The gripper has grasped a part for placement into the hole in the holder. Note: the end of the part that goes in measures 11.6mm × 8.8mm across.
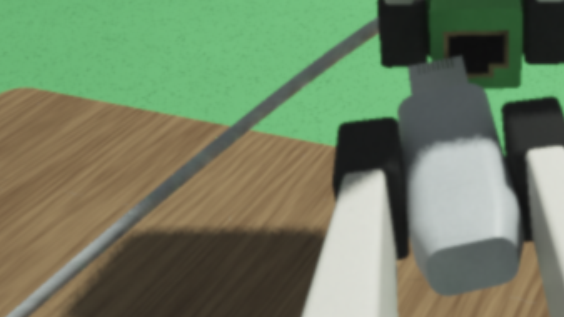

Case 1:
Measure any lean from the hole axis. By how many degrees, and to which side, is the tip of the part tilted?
7° to the left
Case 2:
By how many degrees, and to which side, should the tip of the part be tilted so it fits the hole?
7° to the right
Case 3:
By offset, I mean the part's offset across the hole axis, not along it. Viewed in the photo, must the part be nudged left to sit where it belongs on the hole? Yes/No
No
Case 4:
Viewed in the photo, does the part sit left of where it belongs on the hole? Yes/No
Yes
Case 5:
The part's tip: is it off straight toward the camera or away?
Toward, by 6°.
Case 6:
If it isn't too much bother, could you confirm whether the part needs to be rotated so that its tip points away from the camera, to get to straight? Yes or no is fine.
Yes
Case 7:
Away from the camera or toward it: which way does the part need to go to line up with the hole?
toward
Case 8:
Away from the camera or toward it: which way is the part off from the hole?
away
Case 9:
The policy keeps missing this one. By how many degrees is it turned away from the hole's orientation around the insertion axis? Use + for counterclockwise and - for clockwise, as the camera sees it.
8°
